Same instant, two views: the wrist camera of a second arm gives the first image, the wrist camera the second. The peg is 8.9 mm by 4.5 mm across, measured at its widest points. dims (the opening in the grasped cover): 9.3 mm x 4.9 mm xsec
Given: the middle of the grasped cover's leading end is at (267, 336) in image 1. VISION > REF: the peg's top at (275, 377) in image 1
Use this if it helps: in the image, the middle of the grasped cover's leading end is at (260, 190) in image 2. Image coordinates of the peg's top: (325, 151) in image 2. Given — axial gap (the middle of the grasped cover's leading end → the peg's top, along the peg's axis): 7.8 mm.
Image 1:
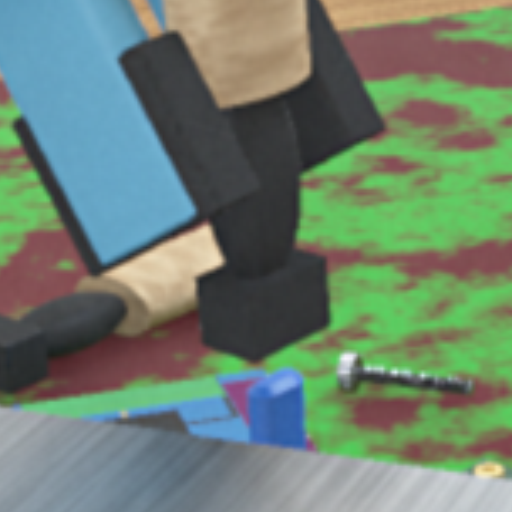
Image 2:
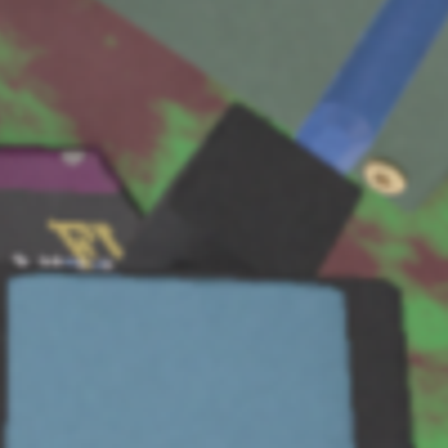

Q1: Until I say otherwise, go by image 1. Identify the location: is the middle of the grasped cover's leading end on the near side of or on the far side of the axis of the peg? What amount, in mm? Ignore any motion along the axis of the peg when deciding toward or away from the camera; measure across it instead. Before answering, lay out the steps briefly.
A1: Image 1: leading end at (267, 336), peg at (275, 377)
Image 2: leading end at (260, 190), peg at (325, 151)
Let g be the gap along the axis, d the offset away from image 1's camera, and s the offset to the right in image 1
s ≈ -0.8 mm
In image 1 it looks 5.4 mm out along the axis: 0.91 g + 0.41 d = 5.4
In image 2 it looks -2.2 mm across the axis (right is positive): 0.65 d - 0.76 s = -2.2
Solving: g = 7.9 mm, d = -4.3 mm
Final answer: near side, 4.3 mm
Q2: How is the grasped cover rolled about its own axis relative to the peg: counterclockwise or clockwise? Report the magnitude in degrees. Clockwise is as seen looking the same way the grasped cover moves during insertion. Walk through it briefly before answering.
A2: Across its leading end, its midline runs from (226, 356) to (306, 317)
Matched to the peg, that would run from (228, 356) to (305, 316)
So it's rolled about 2° clockwise
Final answer: clockwise, 2°
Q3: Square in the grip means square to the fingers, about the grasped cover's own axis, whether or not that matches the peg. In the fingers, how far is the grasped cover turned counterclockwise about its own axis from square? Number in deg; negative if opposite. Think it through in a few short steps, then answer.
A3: Across its leading end, its midline runs from (226, 356) to (306, 317)
Square in the fingers, that would run from (235, 358) to (298, 315)
So it's rolled about 11° clockwise
Final answer: -11
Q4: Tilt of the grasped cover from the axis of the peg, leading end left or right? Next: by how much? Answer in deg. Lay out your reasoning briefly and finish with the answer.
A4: Leading end at (267, 336)
30 mm back along its center line: (246, 115)
If it were straight, that would be at (256, 113)
The difference has a component of 10.5 px left
At about 8.07 px/mm, that's 10.5 / 8.07 = 1.3 mm
Its tail end leans asin(1.3 / 30) = 2° that way, so its leading end points right
Final answer: right, 2°
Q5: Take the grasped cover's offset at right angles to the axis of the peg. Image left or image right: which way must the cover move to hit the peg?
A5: Image right
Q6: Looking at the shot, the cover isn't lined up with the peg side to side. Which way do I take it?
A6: Right
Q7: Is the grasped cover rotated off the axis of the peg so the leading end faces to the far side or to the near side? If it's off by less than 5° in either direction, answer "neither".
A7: neither
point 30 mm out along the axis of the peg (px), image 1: (264, 162)
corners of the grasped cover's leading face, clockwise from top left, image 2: (236, 94), (370, 188), (281, 276), (160, 192)
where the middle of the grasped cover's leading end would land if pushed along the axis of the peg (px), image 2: (314, 108)
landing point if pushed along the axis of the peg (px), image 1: (269, 391)
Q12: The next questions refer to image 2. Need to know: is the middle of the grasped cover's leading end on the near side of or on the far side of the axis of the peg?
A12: near side
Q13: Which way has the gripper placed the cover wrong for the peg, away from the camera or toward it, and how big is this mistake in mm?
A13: Toward the camera, 3.7 mm.
